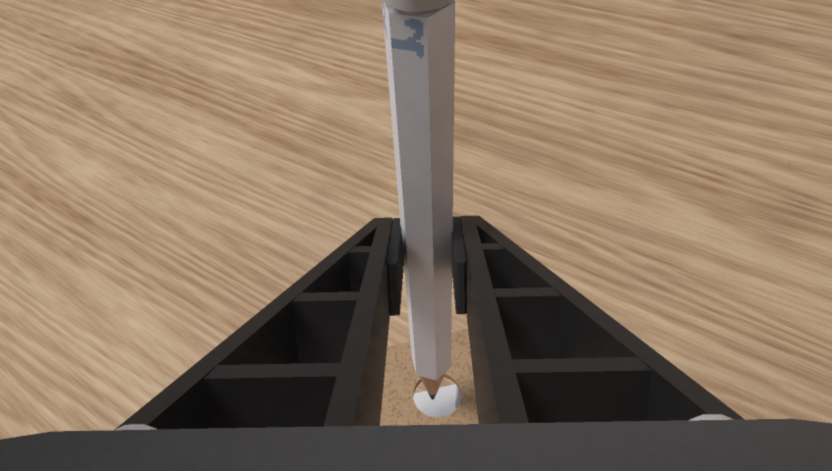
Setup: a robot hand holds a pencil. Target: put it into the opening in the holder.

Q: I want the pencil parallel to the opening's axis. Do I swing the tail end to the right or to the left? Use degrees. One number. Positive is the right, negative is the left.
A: 0
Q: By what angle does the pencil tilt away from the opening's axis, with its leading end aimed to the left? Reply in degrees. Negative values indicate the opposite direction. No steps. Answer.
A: 0
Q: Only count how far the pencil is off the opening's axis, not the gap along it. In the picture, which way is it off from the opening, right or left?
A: left
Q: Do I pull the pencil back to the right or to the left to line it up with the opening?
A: right
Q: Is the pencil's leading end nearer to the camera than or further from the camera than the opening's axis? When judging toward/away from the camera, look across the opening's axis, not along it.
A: nearer
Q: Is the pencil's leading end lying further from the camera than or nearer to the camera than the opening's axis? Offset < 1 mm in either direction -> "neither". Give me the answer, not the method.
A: nearer
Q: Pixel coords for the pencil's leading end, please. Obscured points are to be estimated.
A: (432, 398)
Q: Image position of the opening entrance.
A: (437, 394)
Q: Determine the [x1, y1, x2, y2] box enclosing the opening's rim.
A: [413, 372, 461, 417]
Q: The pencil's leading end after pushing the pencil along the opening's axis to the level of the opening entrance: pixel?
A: (432, 399)
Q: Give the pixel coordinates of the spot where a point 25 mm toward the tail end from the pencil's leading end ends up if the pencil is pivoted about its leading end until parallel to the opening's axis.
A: (430, 351)
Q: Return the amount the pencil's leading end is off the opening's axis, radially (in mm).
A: 2.0
